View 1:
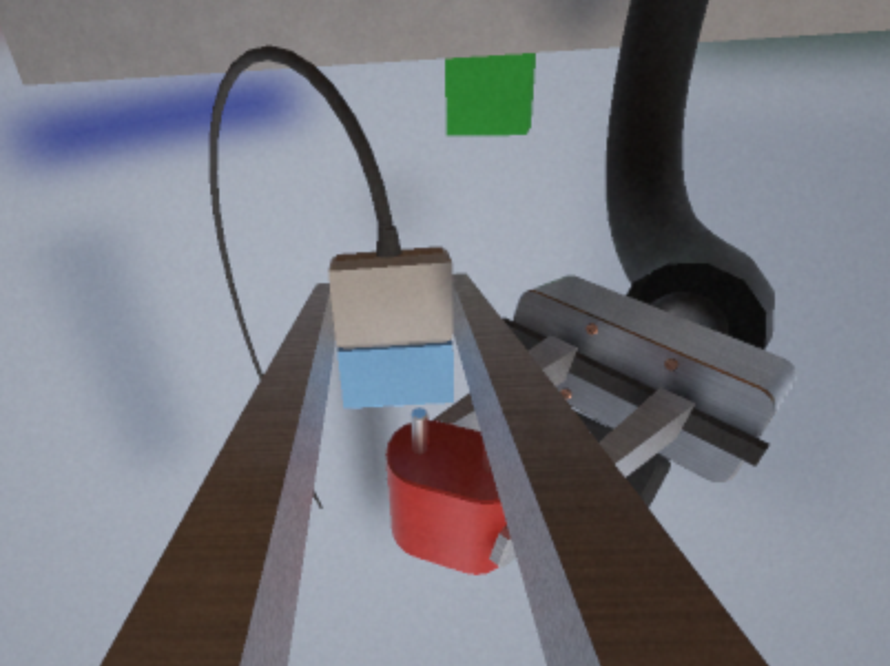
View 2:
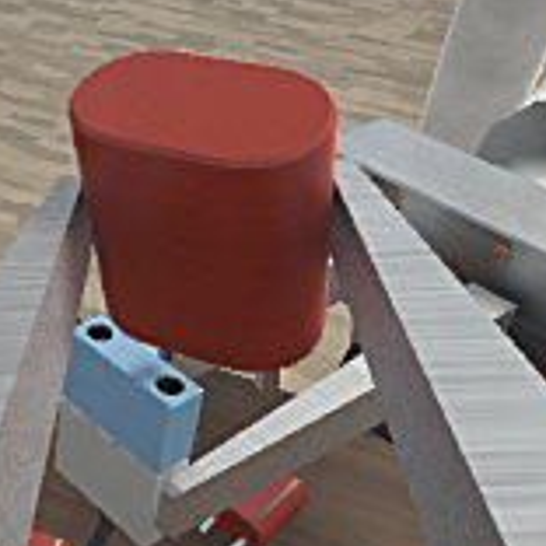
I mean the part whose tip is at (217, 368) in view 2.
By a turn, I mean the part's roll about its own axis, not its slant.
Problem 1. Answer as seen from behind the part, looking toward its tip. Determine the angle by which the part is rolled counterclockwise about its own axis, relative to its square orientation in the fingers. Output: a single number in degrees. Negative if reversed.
-25
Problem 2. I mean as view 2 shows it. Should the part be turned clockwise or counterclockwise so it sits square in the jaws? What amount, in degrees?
counterclockwise, 25 degrees
